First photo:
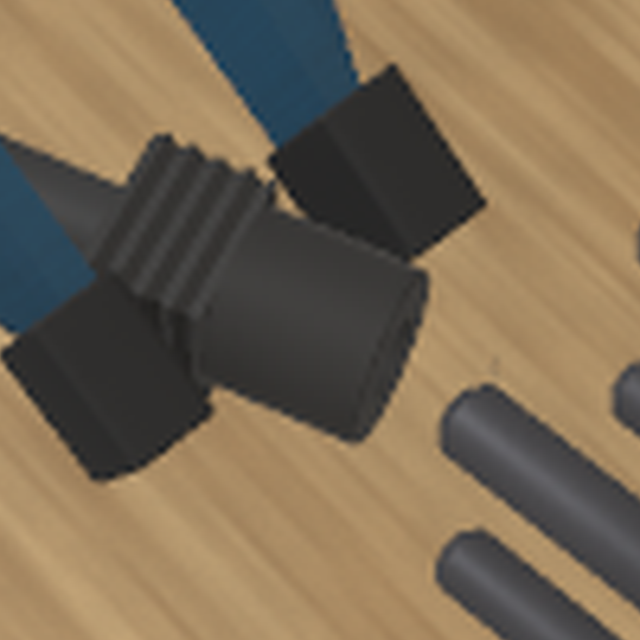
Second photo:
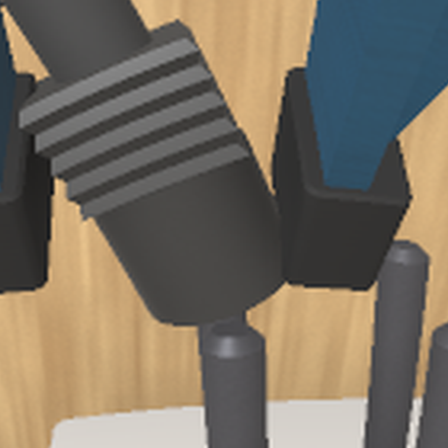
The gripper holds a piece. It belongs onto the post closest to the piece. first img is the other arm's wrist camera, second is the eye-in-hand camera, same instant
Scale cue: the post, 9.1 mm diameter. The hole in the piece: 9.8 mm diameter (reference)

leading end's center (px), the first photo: (392,360)
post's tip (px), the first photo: (455,408)
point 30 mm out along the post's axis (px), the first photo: (252,248)
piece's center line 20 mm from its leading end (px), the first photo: (222,286)
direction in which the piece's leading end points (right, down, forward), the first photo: [0.91, 0.41, -0.08]
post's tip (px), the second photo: (231,329)
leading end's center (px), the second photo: (221,280)
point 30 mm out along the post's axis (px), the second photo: (215,113)
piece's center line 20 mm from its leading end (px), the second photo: (153,147)
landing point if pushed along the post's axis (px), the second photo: (225,335)
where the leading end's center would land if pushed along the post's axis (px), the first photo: (450,405)
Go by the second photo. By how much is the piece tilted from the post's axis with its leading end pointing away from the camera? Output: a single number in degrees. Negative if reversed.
5.5
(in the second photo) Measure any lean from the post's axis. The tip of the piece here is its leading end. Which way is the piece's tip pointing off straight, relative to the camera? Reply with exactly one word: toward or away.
away
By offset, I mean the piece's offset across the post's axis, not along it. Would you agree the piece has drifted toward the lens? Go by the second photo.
Yes
